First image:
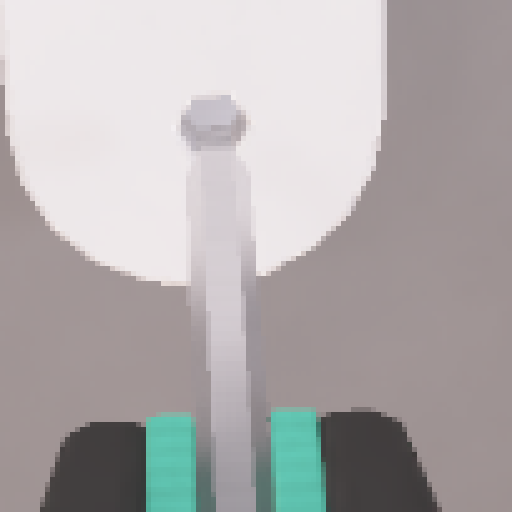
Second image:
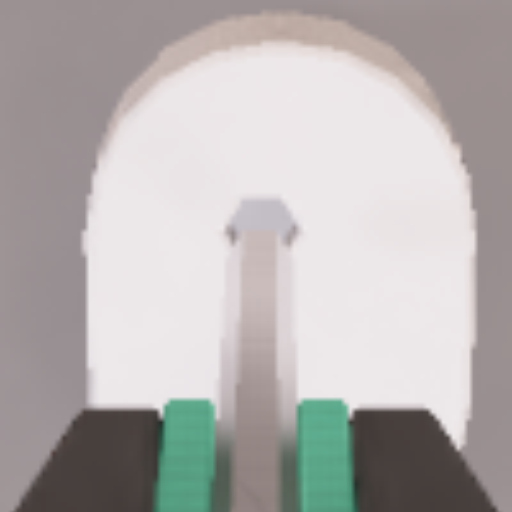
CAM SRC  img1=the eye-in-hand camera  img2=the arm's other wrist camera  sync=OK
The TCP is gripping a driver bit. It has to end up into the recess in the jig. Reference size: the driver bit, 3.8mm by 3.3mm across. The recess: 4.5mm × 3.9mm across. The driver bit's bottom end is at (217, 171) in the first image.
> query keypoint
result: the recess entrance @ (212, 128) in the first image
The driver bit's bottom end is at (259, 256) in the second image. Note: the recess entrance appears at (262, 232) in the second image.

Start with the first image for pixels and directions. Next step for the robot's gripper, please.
It's lined up and straight, so guide it straight in.
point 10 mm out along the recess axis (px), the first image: (215, 201)
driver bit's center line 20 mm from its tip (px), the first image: (226, 333)
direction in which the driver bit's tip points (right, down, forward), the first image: [0.01, -0.54, 0.84]
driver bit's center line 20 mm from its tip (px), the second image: (258, 356)
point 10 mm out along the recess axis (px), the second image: (263, 274)
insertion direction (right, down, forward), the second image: [0.00, -0.34, 0.94]
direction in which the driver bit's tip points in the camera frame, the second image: [0.01, -0.34, 0.94]
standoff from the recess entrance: 6 mm
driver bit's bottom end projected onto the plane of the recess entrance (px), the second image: (259, 232)
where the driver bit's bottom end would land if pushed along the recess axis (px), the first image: (215, 128)
